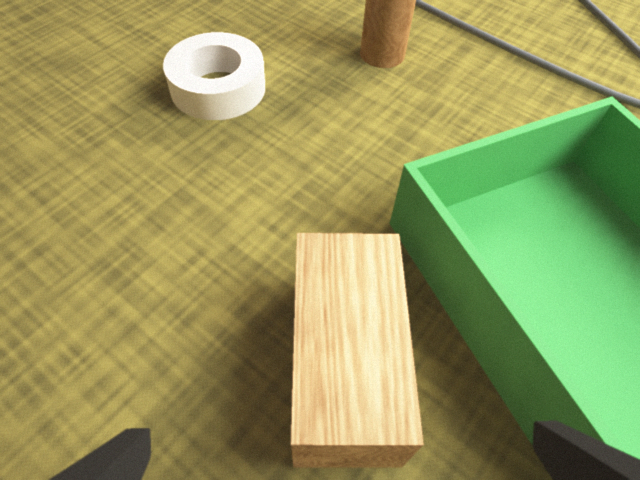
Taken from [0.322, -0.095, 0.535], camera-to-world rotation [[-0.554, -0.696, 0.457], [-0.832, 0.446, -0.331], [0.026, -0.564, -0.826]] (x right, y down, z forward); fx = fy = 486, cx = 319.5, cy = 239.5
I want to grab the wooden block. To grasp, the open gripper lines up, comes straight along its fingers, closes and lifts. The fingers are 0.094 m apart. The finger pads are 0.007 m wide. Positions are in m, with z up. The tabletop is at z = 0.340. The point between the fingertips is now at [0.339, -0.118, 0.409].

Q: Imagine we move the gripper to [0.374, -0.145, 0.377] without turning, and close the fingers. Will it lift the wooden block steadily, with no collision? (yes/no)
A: yes

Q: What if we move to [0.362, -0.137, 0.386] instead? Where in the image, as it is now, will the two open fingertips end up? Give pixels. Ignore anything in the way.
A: [196, 359] and [490, 355]
